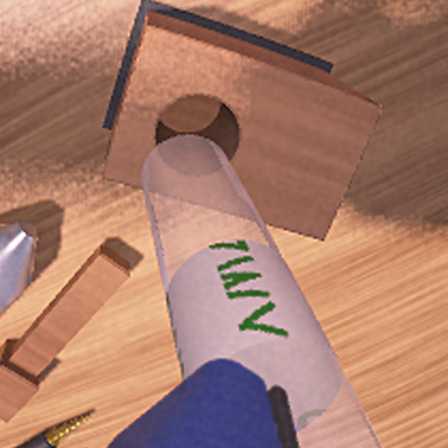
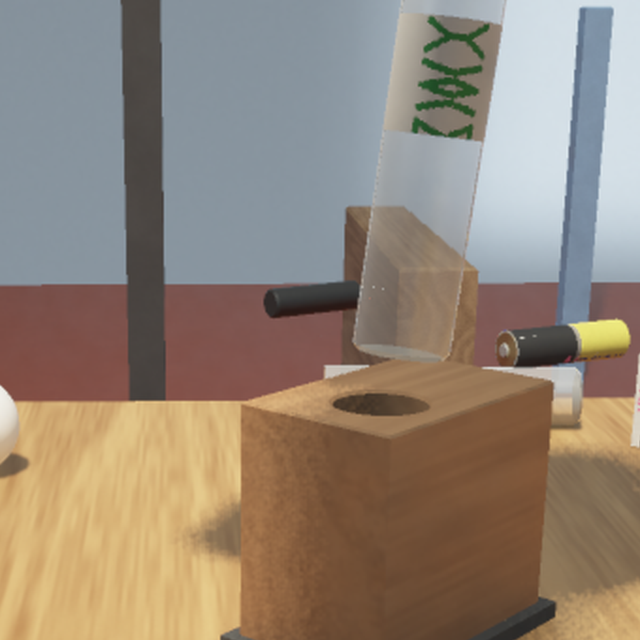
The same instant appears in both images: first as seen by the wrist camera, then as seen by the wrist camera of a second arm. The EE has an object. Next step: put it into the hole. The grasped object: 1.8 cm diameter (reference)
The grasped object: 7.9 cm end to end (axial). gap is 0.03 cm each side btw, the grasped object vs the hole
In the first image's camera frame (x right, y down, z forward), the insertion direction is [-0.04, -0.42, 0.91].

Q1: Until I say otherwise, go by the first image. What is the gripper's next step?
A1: Swing the object's tail end 5° left and 6° towards the camera, pivoting on its tip. Shift the object 4.3 mm right and 3.7 mm towards the camera. Then slide it straight in.
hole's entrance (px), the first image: [198, 137]
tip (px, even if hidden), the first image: [185, 174]
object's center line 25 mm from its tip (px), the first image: [210, 240]
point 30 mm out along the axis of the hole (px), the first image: [212, 190]
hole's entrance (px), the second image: [380, 402]
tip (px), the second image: [400, 353]
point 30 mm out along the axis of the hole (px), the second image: [386, 244]
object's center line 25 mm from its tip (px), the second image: [421, 216]
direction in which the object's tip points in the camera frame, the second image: [-0.12, 0.96, 0.26]
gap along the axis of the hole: 10.7 mm
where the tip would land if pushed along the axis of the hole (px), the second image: [398, 409]
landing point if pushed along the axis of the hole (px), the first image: [182, 157]
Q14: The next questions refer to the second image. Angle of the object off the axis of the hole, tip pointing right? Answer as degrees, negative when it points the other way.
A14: -6
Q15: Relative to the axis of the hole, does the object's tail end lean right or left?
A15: right
